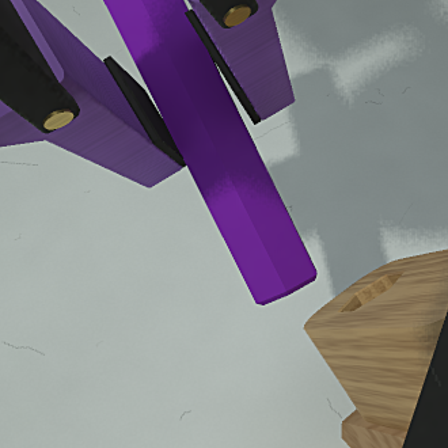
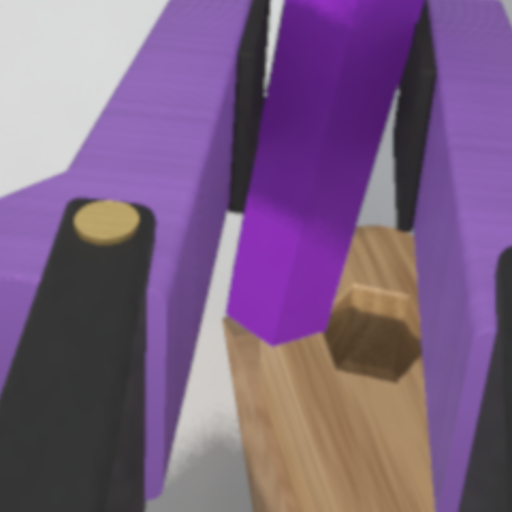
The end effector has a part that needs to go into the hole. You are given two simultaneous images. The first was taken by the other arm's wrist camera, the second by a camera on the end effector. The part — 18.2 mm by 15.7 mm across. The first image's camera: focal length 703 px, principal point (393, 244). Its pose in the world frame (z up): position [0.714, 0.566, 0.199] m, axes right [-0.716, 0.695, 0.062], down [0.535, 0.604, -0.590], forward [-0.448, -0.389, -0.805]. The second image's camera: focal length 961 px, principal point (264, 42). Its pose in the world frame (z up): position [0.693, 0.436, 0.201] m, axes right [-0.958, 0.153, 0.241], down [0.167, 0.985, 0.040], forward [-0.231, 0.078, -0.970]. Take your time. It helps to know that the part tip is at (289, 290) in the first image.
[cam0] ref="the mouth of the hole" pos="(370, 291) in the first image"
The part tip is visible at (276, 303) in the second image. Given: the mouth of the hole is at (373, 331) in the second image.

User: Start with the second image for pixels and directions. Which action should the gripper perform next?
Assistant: Tilt the part's tail end 7° left and 3° to the near side, pivoting on its tip. Turn it 23° counterclockwise, as seen from its tail end. Move the part 16.3 mm right and 5.3 mm to the far side. Then push it straight in.
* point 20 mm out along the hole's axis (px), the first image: (328, 224)
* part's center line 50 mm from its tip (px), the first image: (194, 99)
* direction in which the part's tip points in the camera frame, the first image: [0.43, 0.90, 0.11]
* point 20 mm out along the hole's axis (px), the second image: (385, 257)
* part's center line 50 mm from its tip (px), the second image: (334, 60)
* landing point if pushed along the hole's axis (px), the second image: (274, 345)
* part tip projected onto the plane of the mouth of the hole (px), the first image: (316, 331)
